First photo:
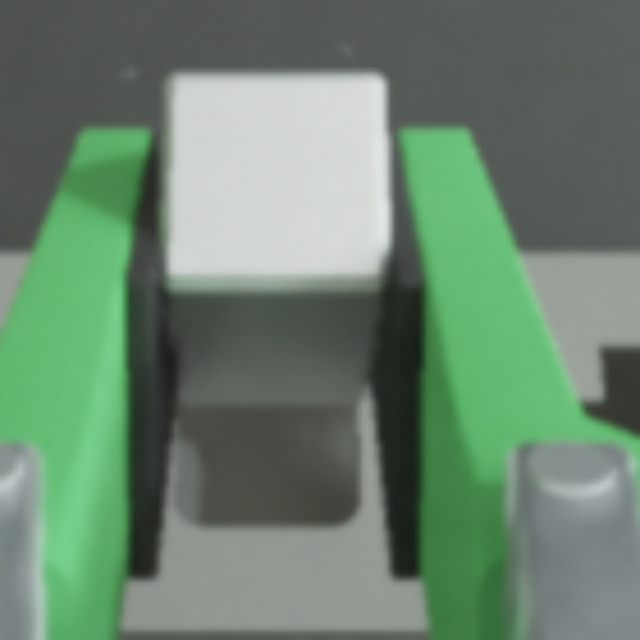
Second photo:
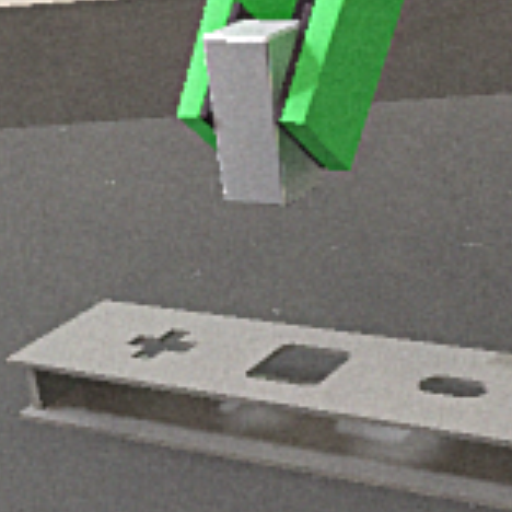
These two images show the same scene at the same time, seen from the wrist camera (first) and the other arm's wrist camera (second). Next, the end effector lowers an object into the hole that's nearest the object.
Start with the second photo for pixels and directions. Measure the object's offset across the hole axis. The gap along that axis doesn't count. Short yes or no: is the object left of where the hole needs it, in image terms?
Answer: Yes
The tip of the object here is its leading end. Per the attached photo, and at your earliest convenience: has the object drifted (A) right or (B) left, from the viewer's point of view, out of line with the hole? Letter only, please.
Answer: B
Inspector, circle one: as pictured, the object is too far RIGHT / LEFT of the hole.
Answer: Left
